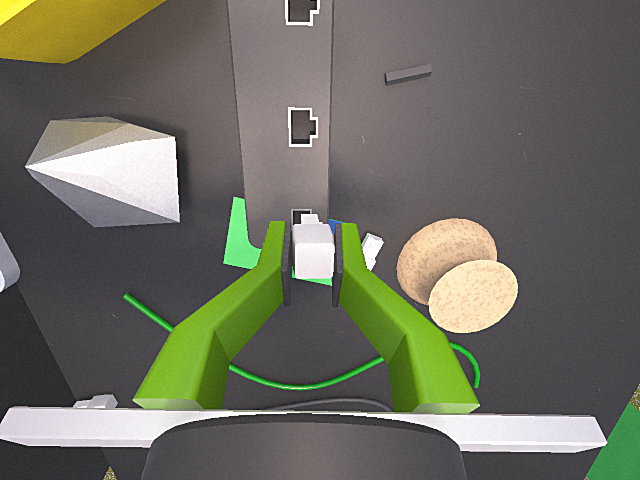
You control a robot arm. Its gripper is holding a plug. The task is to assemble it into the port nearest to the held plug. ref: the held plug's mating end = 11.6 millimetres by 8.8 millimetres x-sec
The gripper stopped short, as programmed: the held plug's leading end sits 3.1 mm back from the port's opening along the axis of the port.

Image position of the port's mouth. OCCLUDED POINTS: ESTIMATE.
(301, 224)
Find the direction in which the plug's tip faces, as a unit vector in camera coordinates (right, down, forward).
[-0.09, -0.38, 0.92]
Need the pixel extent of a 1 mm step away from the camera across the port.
2.2
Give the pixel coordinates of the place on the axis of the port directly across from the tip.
(301, 226)
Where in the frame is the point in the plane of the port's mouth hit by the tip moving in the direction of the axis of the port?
(308, 224)
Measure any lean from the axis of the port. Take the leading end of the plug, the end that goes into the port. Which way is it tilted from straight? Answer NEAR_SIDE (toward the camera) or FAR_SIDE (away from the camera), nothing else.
FAR_SIDE
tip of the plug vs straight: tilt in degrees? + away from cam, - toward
+3°
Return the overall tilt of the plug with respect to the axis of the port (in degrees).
4°
